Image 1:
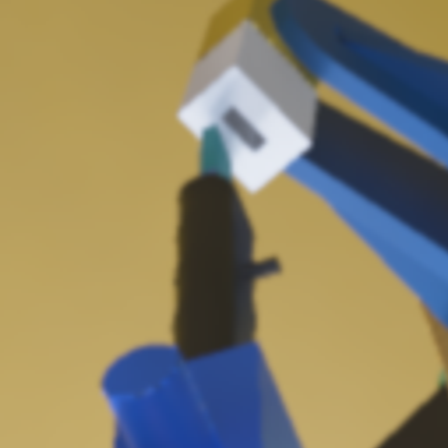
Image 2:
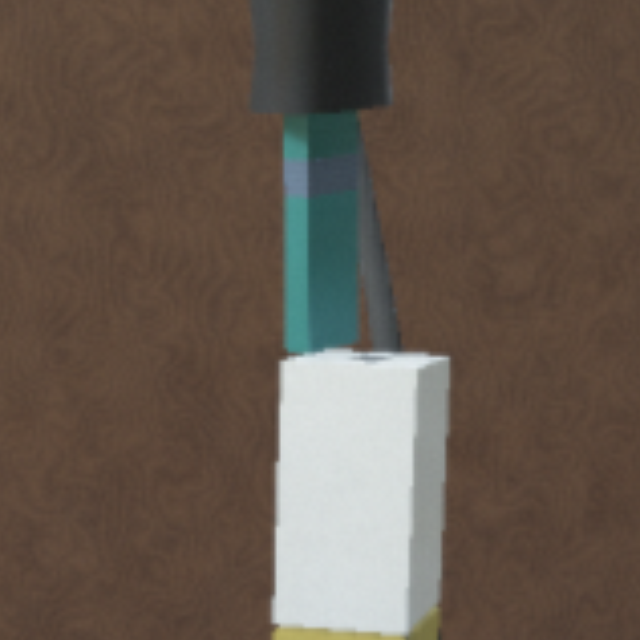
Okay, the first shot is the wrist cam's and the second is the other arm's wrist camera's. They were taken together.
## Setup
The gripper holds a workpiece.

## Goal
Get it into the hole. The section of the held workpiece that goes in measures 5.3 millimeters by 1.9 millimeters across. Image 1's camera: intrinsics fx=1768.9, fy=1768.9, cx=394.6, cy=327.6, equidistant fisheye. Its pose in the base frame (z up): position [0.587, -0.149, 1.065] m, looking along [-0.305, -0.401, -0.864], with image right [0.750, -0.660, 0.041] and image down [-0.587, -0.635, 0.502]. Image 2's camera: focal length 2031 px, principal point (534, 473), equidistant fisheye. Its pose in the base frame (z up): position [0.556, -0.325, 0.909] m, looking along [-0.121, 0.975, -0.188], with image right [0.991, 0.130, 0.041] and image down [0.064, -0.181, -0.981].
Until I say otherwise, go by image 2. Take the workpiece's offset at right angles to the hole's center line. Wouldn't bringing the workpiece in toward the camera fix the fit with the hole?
Yes
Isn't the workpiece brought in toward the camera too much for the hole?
No
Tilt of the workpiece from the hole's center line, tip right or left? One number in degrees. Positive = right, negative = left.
2.7
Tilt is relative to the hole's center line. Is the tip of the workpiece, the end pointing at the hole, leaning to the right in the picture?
Yes
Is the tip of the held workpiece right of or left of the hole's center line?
left
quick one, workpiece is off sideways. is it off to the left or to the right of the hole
to the left
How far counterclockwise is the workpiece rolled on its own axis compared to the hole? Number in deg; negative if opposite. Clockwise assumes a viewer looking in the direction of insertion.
-24.7
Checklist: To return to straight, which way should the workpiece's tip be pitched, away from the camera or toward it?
The tip should be pitched 8.1° toward the camera.
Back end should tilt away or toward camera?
away
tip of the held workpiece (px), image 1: (216, 145)
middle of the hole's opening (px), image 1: (244, 129)
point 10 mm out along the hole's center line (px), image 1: (235, 164)
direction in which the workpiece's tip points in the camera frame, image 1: [-0.08, -0.56, 0.82]
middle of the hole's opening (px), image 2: (369, 358)
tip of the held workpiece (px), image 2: (323, 346)
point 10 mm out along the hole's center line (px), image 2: (376, 201)
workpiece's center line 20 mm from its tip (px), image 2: (321, 34)
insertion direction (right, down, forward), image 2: [-0.05, 0.99, 0.12]
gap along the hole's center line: 0.5 mm
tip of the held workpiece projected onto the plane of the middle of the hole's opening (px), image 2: (322, 355)
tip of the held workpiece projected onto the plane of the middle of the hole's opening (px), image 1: (217, 143)
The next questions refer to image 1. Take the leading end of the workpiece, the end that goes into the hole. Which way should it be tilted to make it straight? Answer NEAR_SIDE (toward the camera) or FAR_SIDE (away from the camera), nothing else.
FAR_SIDE
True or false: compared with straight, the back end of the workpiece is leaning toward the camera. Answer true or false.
false
